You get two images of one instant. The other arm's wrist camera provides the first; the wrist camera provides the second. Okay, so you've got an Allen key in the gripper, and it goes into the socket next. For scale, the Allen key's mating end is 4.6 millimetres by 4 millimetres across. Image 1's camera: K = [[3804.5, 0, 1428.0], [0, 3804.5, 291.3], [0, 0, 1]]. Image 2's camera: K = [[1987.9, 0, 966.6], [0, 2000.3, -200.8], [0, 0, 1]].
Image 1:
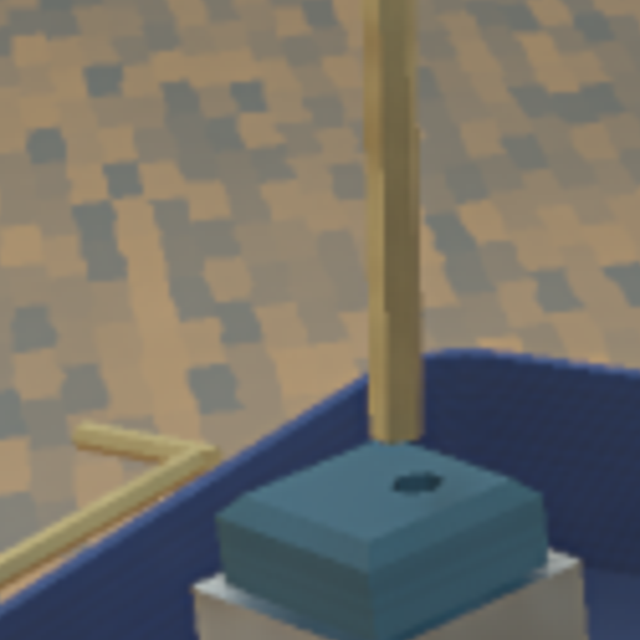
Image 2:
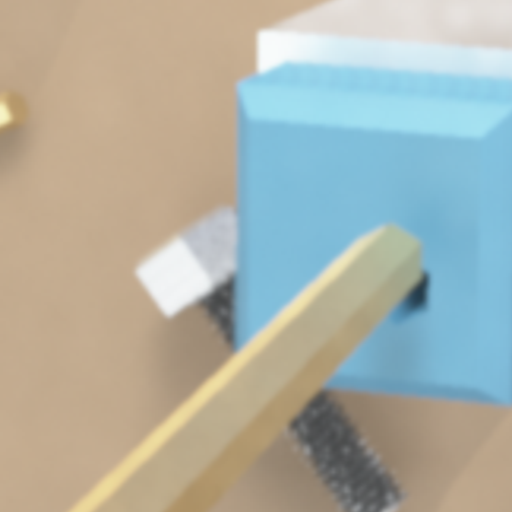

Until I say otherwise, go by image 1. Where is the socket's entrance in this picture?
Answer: (416, 483)
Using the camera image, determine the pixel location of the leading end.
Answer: (396, 437)
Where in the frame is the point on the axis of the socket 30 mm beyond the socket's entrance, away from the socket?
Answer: (381, 159)
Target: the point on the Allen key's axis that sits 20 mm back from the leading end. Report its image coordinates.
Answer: (393, 218)
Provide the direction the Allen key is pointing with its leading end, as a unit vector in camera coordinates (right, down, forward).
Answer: [-0.06, 0.96, 0.27]
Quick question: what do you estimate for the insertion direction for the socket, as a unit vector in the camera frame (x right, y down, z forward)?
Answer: [0.00, 0.93, 0.36]
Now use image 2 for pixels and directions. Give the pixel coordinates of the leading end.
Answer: (392, 256)
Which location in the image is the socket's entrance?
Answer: (397, 288)
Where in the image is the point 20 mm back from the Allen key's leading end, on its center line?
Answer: (271, 379)
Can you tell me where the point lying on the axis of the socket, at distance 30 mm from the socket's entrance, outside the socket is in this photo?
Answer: (144, 490)
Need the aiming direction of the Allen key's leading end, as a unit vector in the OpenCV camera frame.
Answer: [0.03, -0.10, 0.99]
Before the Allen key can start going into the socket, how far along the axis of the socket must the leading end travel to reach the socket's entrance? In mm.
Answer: 3.2 mm
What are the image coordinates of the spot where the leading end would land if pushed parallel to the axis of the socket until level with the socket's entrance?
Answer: (413, 240)
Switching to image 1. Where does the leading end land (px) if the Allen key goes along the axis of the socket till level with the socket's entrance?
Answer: (400, 470)
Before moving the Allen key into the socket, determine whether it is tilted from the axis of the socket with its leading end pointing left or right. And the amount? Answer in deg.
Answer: 5° left
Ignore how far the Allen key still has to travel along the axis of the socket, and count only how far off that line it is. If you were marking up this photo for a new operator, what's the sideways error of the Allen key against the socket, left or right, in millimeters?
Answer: Left, 1.2 mm
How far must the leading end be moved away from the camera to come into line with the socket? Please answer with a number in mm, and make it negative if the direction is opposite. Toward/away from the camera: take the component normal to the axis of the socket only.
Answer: -3.2
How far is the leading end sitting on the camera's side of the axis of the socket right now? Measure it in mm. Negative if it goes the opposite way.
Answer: -3.2
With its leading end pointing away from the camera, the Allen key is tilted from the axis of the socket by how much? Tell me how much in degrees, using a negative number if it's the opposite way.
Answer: -4
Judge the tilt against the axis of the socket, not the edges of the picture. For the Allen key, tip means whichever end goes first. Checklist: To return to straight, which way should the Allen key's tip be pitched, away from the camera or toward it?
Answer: The tip should be pitched 4° away from the camera.
